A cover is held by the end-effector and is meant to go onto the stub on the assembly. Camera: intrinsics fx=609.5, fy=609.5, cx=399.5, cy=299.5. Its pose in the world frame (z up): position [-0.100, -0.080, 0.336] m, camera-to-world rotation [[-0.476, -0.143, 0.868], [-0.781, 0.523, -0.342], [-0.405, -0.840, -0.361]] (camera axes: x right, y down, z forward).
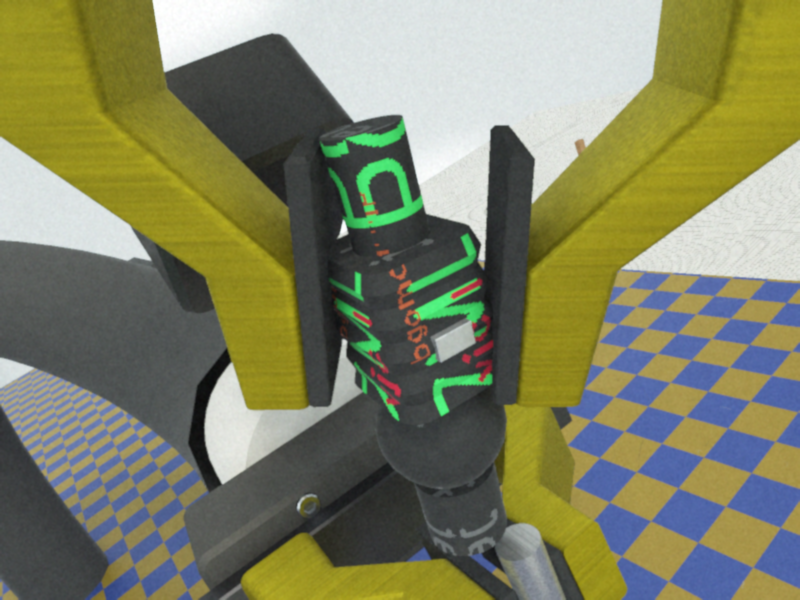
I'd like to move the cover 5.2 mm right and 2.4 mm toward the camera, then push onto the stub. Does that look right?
No. Swing the cover's tail end 7° left and 5° away from the camera, pivoting on its leading end. Then make that move, and guide it straight on.

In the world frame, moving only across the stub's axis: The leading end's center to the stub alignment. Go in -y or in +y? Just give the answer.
-y

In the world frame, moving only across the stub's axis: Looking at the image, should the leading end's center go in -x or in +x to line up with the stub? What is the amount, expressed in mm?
4.1 mm -x

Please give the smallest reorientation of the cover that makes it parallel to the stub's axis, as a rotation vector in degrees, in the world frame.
[-5, 7, 0]

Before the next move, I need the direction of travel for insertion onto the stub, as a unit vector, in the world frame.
[0.00, 0.04, -1.00]
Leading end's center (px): (468, 525)
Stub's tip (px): (517, 541)
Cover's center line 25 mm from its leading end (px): (427, 373)
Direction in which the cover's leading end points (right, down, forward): [0.24, 0.87, 0.42]
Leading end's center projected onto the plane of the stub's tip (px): (477, 545)
